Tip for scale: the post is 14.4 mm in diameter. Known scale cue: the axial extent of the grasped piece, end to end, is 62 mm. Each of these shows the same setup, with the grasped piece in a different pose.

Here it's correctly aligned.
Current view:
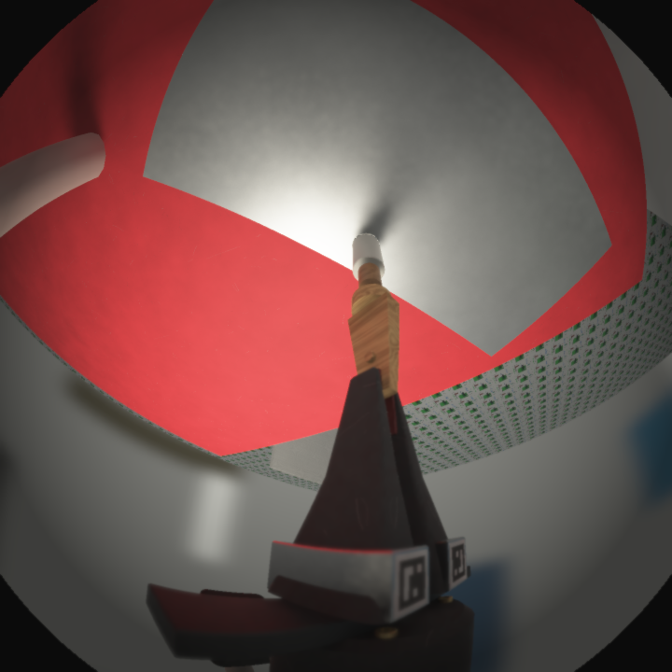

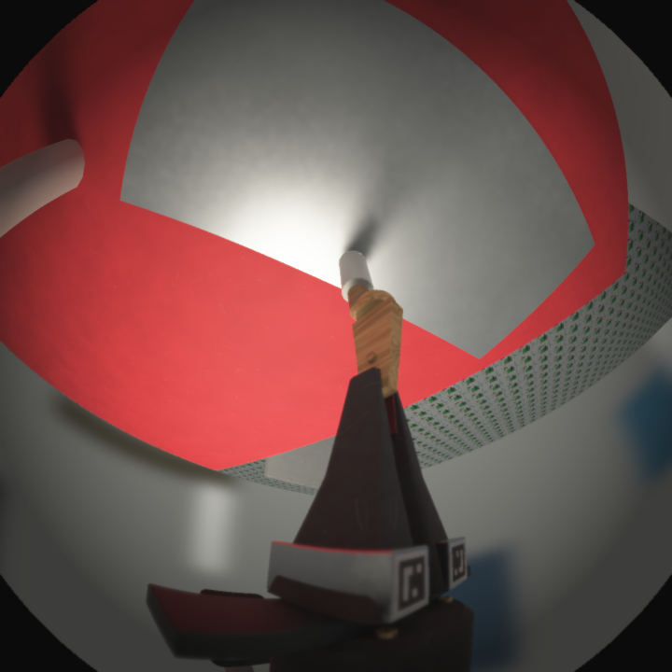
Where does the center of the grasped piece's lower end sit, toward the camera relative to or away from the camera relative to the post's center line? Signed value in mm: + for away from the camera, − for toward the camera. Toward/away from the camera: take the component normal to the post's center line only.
-4.8
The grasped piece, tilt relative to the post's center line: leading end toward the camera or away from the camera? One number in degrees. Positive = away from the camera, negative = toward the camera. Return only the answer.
+6
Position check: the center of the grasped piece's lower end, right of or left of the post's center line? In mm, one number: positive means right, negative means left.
+9.1
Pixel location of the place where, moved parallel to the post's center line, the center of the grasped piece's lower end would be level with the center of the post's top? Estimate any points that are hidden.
(376, 304)
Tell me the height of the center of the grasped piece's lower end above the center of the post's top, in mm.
1.9 mm
